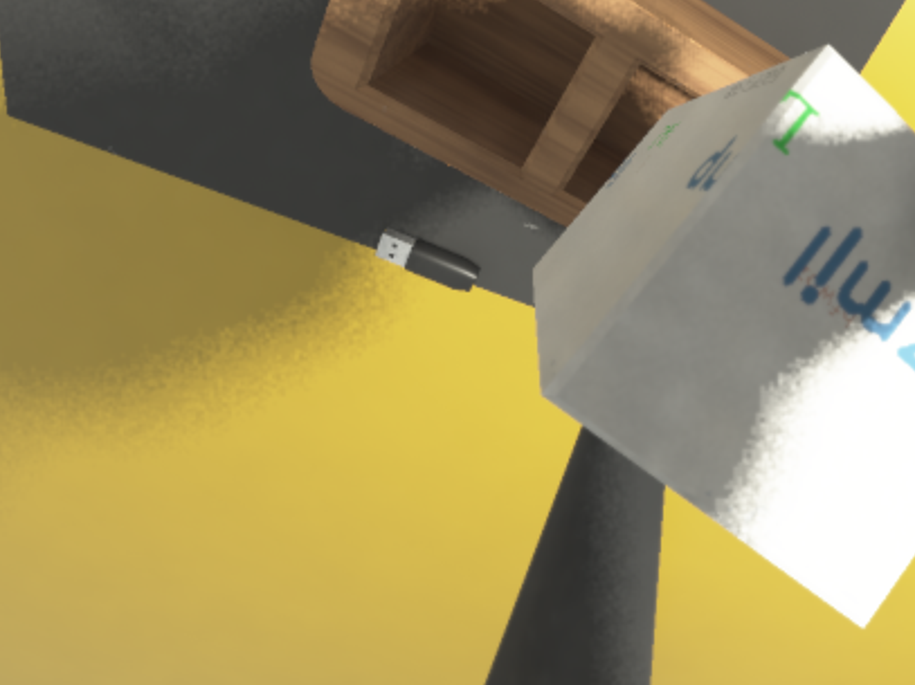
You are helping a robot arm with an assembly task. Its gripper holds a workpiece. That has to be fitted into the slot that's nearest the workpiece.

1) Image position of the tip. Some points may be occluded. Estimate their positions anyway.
[677, 252]
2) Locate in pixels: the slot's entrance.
[669, 174]
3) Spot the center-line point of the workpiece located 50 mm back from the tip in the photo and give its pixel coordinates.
[757, 296]
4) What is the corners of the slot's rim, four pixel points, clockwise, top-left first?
[639, 66], [783, 154], [694, 266], [561, 194]
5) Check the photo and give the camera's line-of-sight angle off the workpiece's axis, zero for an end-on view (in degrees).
15 degrees
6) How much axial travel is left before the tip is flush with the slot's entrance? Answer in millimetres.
41.7 mm
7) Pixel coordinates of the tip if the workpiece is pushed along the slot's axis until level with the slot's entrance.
[687, 165]
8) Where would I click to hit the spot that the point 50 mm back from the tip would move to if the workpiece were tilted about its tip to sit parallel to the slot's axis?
[655, 441]
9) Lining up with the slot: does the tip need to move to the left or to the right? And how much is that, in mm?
left, 4.7 mm
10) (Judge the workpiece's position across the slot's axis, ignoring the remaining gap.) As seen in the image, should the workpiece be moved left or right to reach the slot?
Left
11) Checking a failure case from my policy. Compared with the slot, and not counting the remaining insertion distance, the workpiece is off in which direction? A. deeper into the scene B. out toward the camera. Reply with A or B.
B
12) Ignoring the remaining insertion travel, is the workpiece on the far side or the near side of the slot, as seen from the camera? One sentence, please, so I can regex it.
It is on the near side.
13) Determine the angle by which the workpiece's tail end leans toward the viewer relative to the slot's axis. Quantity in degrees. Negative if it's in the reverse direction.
30
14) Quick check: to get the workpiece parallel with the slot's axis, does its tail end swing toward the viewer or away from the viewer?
away
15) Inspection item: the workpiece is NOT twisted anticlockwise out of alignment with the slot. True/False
True
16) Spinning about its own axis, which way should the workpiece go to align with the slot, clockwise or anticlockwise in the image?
It should go anticlockwise.
